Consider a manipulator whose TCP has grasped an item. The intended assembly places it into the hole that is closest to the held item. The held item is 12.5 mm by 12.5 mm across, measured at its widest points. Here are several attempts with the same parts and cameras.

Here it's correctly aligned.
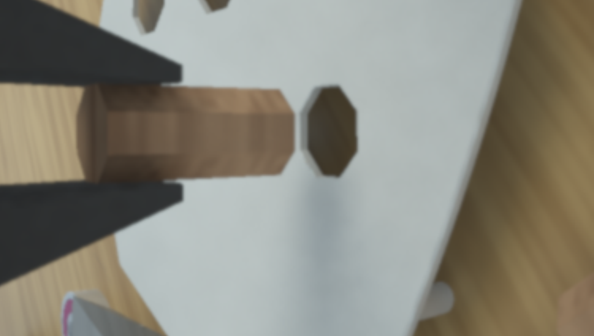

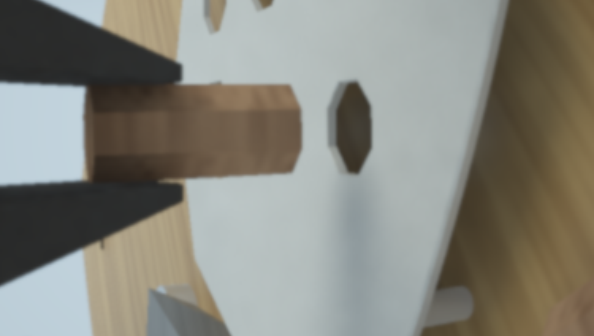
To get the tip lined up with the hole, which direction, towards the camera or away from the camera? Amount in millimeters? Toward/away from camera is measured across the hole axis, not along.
away, 3.3 mm
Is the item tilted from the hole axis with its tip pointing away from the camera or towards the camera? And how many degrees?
0 degrees
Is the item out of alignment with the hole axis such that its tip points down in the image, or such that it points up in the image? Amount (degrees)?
up, 1 degree
